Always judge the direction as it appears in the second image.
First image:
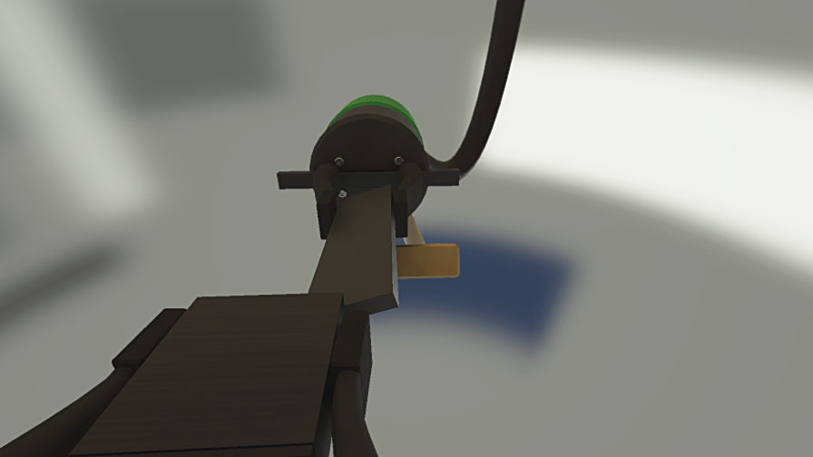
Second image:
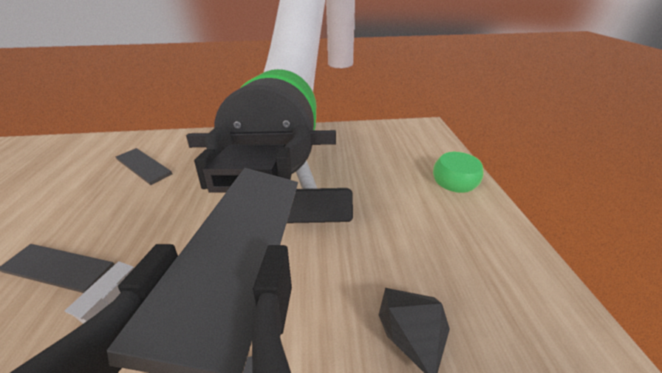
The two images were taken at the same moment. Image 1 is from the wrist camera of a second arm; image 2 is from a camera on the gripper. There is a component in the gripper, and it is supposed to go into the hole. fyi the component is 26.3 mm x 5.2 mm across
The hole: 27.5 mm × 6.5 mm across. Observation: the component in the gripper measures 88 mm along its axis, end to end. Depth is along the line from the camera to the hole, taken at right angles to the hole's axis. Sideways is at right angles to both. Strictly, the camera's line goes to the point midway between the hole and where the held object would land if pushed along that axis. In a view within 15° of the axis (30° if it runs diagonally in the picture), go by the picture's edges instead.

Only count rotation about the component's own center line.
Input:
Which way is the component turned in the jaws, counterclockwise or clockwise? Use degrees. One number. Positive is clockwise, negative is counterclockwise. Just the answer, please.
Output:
17
